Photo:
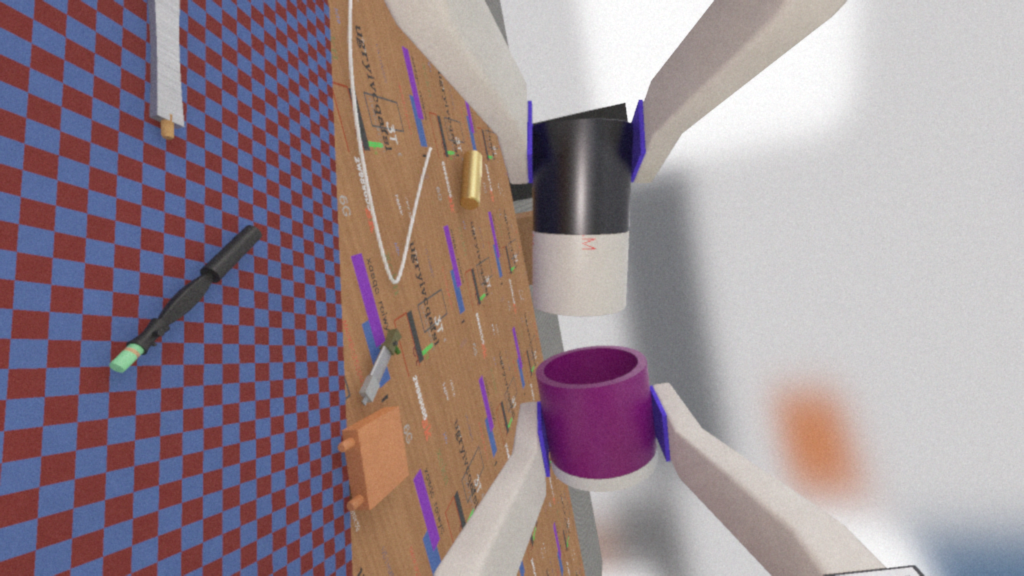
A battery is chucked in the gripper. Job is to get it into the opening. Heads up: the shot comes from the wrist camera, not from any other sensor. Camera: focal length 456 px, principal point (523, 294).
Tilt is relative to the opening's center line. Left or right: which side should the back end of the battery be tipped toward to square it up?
Left
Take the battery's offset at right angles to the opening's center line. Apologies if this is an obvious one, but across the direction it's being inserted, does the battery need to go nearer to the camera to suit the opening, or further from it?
nearer
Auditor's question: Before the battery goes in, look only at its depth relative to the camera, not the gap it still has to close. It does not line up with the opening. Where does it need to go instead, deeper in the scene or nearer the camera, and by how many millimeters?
Nearer the camera, 3 mm
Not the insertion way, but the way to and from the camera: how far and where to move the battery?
3 mm closer to the camera
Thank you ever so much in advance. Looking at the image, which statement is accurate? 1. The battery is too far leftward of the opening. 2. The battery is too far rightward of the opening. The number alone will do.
1
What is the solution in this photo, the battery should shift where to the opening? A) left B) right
B
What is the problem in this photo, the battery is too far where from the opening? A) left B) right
A
